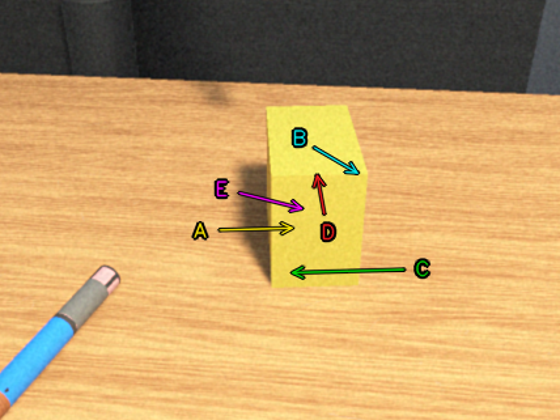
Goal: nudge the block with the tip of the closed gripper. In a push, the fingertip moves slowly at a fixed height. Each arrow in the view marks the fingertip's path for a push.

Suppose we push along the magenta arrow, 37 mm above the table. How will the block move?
It slides, and turns counterclockwise by about 15° (seen from above).
